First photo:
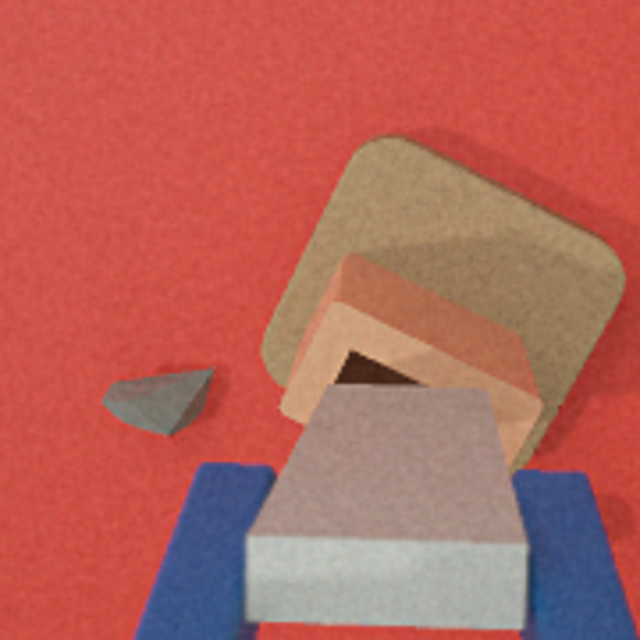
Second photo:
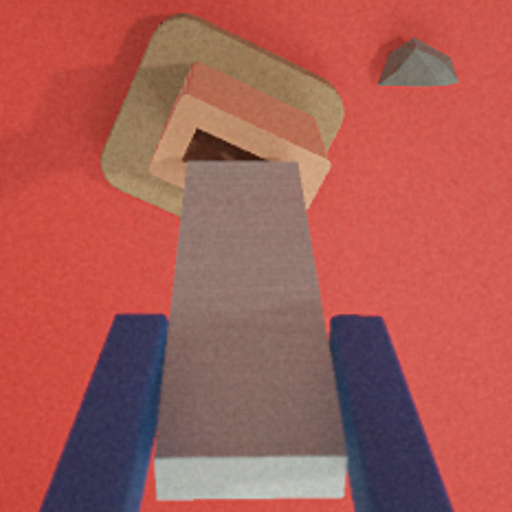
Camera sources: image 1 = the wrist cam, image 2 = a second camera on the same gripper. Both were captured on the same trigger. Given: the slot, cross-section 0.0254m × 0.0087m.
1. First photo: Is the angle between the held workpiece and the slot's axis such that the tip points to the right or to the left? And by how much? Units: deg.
right, 1°
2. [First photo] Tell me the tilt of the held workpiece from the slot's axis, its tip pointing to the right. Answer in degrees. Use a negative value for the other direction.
+1
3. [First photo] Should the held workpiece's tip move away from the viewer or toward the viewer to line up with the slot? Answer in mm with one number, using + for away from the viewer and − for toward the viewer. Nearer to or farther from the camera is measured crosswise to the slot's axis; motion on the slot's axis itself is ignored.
+0.8
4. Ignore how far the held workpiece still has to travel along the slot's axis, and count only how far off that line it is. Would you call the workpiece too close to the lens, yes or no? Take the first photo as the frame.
Yes
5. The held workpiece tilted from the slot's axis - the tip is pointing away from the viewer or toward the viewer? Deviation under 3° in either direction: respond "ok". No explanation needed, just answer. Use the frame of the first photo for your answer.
away
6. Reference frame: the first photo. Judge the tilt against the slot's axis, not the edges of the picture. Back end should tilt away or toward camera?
away
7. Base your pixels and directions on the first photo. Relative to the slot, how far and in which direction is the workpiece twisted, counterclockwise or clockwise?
It's twisted 25° counterclockwise.
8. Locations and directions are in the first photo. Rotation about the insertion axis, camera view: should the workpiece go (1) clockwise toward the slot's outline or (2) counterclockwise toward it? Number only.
1
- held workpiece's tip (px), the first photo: [407, 410]
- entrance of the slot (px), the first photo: [411, 407]
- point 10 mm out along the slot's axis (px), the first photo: [410, 428]
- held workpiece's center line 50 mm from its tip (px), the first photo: [397, 489]
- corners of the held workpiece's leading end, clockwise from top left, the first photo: [328, 383], [487, 388], [485, 438], [327, 432]
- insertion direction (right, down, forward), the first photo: [-0.01, -0.28, 0.96]
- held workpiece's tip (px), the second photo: [242, 176]
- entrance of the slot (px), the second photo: [239, 167]
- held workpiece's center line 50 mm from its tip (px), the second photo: [246, 315]
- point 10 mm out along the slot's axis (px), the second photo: [239, 182]
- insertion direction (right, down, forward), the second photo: [-0.01, -0.37, 0.93]
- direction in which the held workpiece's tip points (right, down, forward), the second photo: [-0.03, -0.50, 0.87]
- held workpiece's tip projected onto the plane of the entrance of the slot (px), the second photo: [242, 170]
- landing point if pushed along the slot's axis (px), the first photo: [407, 402]
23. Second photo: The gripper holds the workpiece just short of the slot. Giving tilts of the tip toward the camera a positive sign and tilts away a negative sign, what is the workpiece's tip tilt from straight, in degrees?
+8°
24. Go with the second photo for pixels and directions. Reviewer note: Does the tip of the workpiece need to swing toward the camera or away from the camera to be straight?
The tip needs to swing 8° away from the camera.
